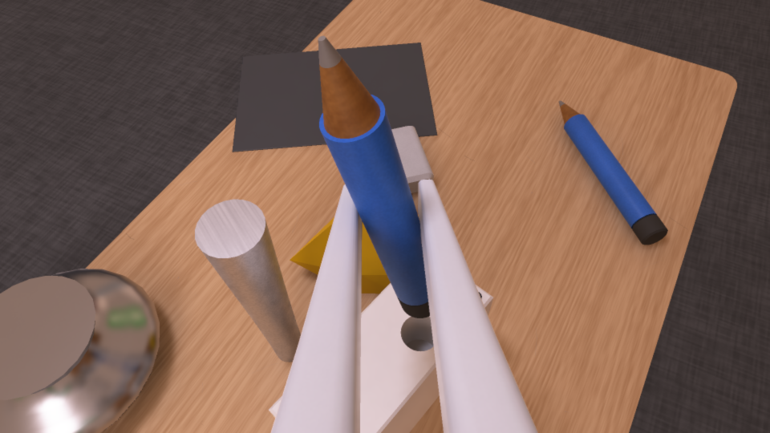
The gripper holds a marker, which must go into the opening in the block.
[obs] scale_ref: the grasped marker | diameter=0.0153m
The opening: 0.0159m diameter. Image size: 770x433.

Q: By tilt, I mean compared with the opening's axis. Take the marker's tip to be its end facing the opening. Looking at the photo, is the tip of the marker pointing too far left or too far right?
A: It's pointing too far right.

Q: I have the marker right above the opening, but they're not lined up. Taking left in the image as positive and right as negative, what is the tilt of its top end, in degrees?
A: 11°

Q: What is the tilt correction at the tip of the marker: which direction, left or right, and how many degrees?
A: Left, 11°
